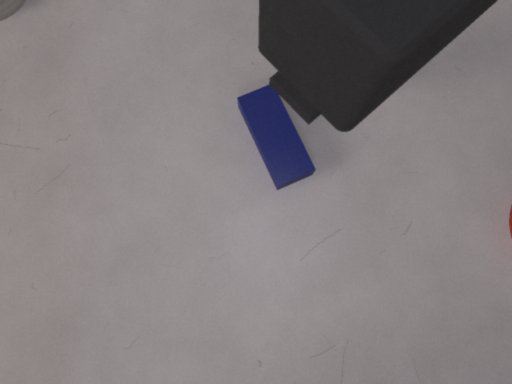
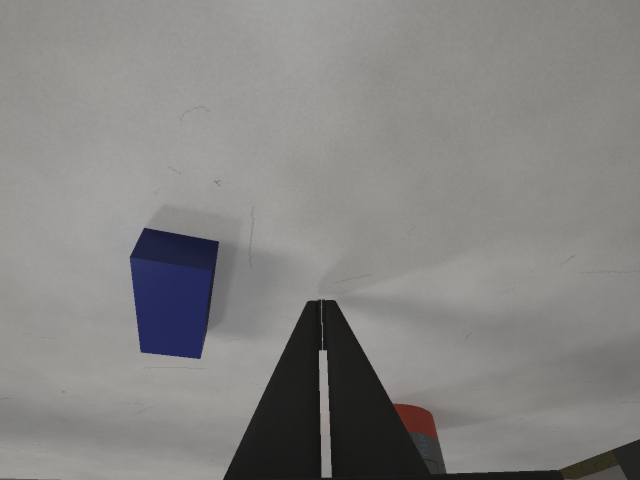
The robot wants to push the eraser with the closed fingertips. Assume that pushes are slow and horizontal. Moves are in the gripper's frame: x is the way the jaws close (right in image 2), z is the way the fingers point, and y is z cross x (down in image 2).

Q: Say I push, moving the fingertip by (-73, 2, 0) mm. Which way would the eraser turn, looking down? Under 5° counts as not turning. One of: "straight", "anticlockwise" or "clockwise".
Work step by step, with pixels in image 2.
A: The push goes from (321, 304) to (123, 314).
In image 2, it goes mostly left.
The center of mass is at (176, 302). Projected to the push's height, it's at (177, 298).
The push's line passes below the center of mass.
Pushing left, below the center of mass, turns it clockwise.
Answer: clockwise

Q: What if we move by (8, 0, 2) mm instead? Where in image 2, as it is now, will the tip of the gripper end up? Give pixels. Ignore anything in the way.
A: (343, 299)

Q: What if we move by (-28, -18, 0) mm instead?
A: (234, 275)
